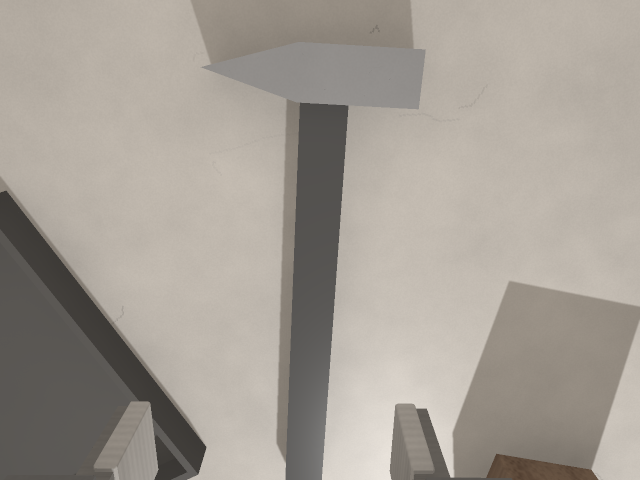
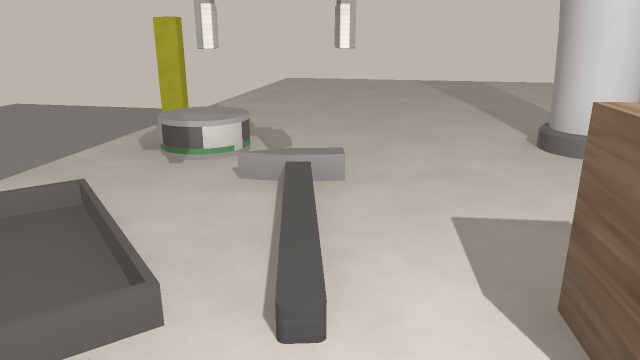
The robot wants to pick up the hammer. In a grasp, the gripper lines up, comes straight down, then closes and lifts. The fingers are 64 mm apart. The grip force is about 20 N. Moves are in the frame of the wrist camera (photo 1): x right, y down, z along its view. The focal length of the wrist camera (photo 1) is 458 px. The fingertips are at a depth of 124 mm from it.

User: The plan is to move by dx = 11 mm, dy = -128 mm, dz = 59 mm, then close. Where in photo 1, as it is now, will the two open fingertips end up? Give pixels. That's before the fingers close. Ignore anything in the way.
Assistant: (237, 51) and (397, 54)

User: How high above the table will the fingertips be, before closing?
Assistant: 4 mm

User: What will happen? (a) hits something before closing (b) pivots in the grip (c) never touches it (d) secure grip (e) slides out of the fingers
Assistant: a
